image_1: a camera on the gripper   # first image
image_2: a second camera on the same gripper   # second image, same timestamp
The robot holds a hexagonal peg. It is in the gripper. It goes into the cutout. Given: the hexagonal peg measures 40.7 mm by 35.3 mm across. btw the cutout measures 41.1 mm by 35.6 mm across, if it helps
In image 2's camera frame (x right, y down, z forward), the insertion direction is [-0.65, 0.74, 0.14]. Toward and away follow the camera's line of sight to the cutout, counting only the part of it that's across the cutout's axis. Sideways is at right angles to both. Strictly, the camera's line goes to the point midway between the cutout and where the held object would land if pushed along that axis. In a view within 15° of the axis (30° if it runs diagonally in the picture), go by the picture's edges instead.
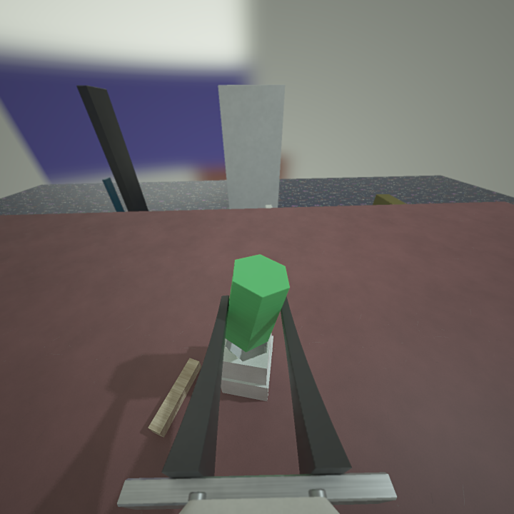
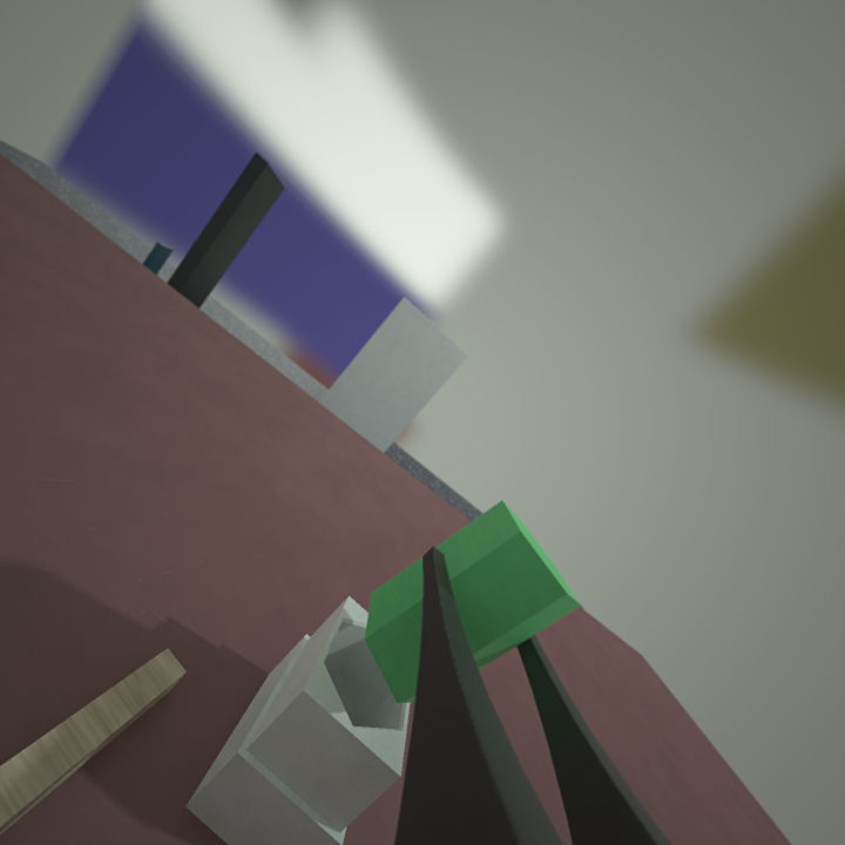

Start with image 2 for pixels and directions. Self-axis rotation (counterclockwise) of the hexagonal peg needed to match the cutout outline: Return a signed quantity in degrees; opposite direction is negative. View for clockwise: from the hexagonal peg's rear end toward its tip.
-10
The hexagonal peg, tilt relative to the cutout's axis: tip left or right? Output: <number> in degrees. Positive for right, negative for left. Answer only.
-10
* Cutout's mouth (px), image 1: x=247, y=338
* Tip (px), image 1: x=246, y=328
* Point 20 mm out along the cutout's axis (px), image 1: x=246, y=324
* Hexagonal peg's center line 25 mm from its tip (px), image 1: x=251, y=309
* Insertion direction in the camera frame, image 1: [0.01, 0.81, 0.58]
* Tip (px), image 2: x=399, y=644
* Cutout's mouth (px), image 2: x=370, y=669
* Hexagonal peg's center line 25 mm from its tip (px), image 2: x=452, y=608
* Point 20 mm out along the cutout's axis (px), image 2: x=403, y=635
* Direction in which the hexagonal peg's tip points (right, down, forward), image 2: [-0.78, 0.61, 0.13]
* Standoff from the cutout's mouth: 17.5 mm
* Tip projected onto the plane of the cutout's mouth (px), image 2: x=369, y=674
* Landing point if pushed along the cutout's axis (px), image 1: x=247, y=340
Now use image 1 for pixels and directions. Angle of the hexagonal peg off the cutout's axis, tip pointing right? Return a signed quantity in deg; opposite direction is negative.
-10
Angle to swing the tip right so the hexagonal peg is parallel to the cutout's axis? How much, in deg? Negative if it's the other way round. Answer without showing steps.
10
